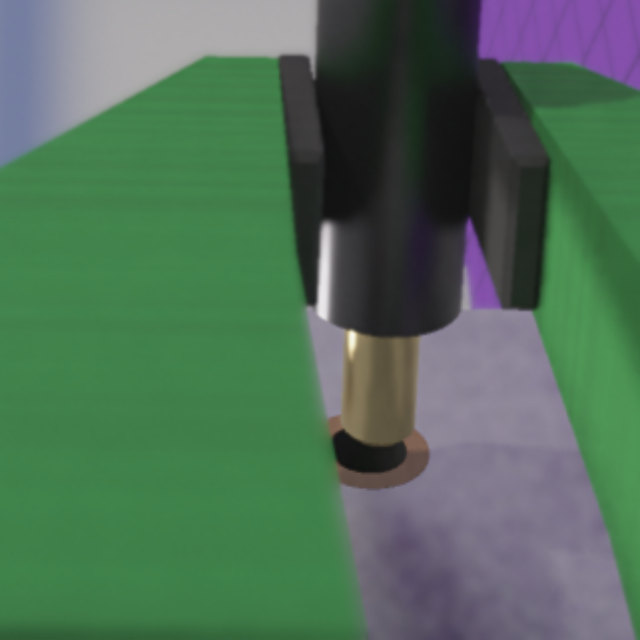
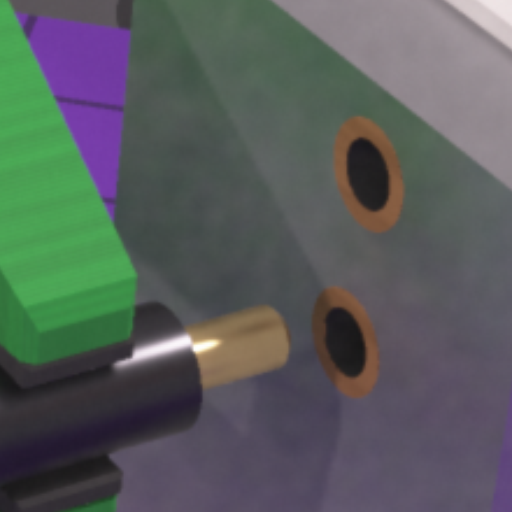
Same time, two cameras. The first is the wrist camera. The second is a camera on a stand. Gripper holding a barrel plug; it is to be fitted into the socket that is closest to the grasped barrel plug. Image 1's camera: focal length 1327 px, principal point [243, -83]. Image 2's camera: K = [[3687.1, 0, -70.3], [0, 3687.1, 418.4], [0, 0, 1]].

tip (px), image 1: [377, 430]
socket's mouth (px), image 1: [367, 449]
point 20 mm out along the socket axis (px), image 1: [374, 209]
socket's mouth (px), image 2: [345, 342]
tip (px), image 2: [278, 334]
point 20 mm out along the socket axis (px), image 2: [141, 401]
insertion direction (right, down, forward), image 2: [0.87, -0.25, 0.43]
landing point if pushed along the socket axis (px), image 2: [319, 322]
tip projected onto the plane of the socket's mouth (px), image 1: [375, 480]

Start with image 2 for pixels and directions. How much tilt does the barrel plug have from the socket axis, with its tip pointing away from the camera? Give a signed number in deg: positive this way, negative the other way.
-1.1

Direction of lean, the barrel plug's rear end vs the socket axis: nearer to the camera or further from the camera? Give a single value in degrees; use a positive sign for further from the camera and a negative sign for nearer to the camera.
1.1

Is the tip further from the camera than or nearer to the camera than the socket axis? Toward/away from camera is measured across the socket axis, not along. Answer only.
further

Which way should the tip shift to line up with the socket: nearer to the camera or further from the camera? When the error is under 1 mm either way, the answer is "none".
nearer

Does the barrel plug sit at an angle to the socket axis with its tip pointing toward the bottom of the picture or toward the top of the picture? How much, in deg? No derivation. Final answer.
up, 0.1°

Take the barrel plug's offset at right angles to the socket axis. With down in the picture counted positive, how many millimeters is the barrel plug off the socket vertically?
-2 mm

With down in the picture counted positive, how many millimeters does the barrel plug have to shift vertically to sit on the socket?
2 mm

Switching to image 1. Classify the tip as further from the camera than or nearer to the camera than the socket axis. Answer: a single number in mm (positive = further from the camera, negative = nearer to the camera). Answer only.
-4

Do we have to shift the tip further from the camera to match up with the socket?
yes
